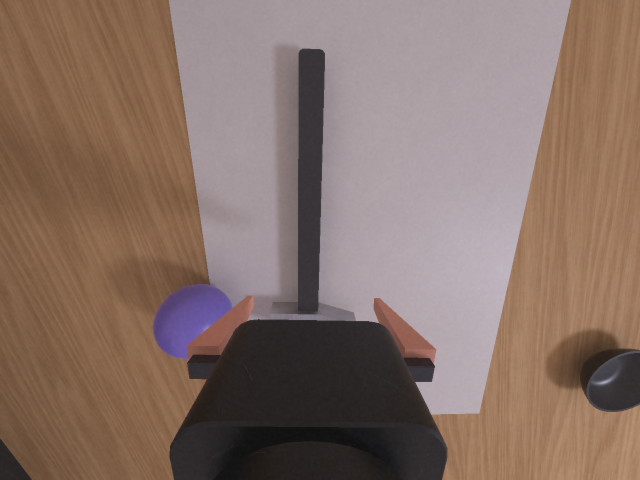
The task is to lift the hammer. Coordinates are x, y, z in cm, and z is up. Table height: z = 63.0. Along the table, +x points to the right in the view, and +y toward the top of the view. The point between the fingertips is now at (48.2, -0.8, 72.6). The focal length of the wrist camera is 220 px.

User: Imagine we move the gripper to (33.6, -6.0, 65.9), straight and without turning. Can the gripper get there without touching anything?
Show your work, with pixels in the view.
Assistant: Path of the gripper's tip: (314, 301) to (181, 313)
Height above the table: 9.6 cm to 2.9 cm
After 8.7 cm, a finger hits the ball at (180, 312).
Answer: No.
